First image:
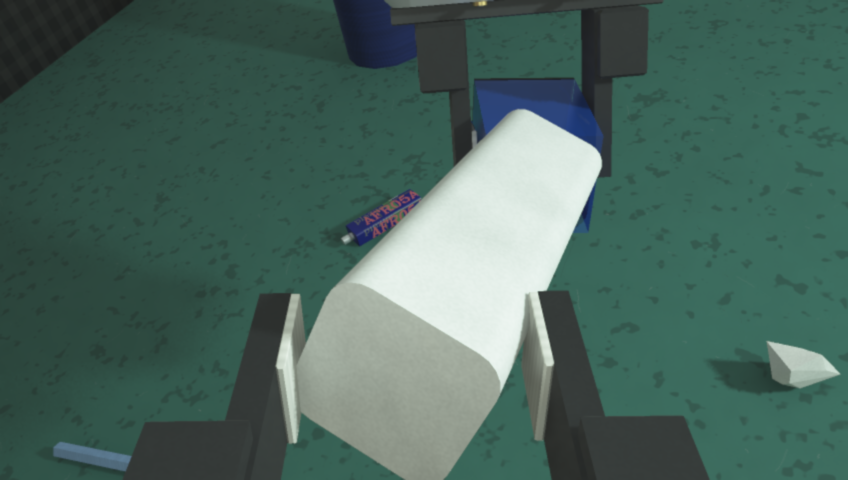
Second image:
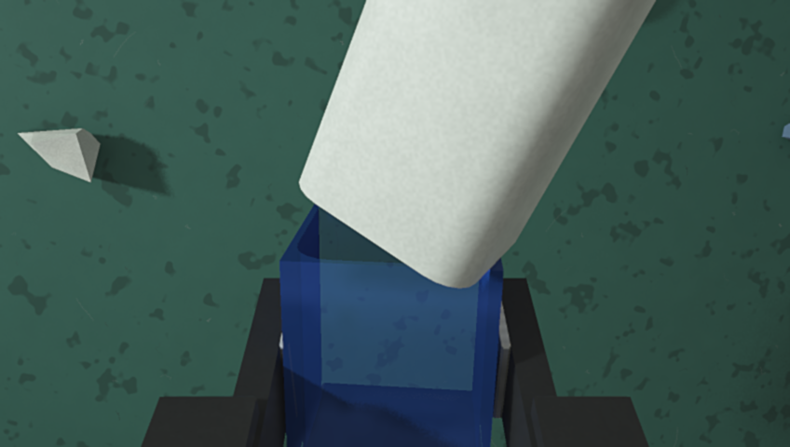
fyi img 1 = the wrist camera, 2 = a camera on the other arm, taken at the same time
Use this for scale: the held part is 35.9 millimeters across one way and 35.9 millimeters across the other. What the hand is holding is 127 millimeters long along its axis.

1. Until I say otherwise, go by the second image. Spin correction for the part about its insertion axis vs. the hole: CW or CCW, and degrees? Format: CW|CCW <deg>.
CCW 23

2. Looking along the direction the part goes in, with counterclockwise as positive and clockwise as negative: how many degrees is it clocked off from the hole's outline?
-23°

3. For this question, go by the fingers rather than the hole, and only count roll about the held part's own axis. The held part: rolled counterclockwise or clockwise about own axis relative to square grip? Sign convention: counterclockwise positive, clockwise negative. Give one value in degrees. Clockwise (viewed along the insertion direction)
-24

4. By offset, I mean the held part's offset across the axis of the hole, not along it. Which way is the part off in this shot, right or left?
It's off to the right.

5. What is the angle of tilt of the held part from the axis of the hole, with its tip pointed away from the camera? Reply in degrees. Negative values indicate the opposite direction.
11

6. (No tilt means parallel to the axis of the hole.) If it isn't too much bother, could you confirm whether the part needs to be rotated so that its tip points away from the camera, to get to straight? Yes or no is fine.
No

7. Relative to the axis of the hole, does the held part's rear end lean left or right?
right

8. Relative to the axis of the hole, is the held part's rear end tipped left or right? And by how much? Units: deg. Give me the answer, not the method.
21° right

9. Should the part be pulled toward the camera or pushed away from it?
pushed

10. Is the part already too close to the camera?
Yes
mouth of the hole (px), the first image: (539, 187)
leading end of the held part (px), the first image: (535, 173)
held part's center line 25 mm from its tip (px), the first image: (517, 199)
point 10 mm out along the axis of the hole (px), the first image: (544, 202)
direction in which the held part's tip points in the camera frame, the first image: [0.35, -0.39, 0.85]
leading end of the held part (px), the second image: (414, 209)
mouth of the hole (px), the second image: (397, 228)
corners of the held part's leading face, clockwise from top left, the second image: (283, 182), (381, 142), (525, 231), (459, 299)
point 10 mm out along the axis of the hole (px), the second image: (398, 181)
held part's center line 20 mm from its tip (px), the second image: (459, 114)
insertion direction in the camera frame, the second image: [-0.02, 0.95, 0.32]
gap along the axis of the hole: 7.4 mm
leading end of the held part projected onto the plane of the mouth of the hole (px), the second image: (413, 246)
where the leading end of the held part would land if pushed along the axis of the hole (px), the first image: (531, 162)
